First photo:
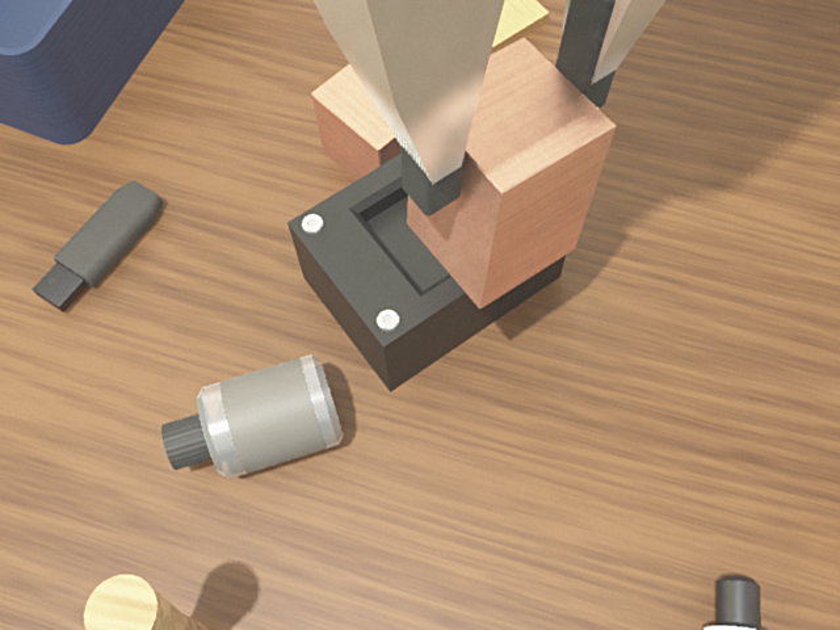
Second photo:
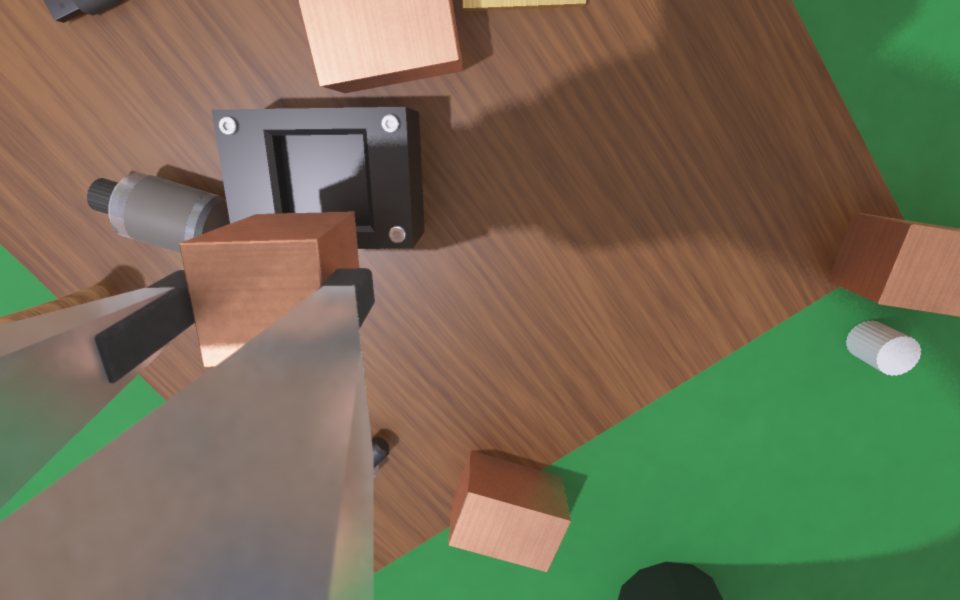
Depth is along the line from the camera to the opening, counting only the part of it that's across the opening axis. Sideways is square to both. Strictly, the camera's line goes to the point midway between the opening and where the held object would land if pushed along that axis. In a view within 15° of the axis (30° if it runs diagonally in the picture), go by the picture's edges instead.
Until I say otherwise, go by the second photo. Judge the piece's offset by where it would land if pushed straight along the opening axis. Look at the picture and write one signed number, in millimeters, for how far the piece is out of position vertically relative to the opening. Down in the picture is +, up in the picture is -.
+22.2 mm
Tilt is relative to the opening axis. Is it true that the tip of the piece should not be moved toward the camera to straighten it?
No
